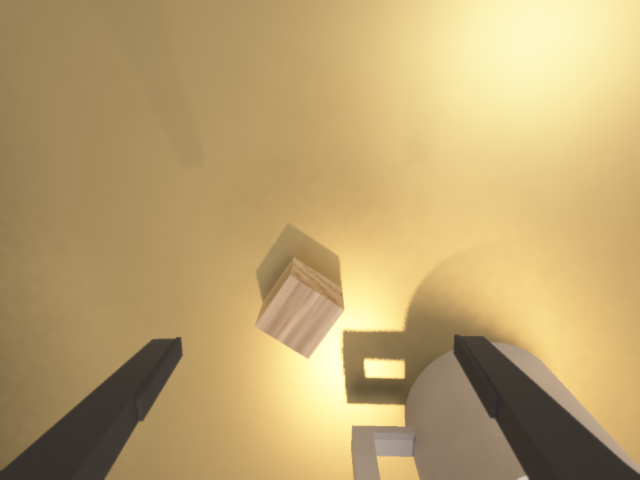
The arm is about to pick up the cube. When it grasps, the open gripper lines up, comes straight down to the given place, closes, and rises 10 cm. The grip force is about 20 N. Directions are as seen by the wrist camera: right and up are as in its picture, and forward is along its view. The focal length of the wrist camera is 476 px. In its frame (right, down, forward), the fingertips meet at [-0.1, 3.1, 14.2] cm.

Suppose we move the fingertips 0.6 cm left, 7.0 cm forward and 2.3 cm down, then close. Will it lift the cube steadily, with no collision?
No.

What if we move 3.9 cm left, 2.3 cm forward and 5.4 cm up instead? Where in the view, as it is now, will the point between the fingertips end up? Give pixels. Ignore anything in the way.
[205, 174]

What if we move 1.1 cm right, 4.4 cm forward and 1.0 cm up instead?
[346, 293]
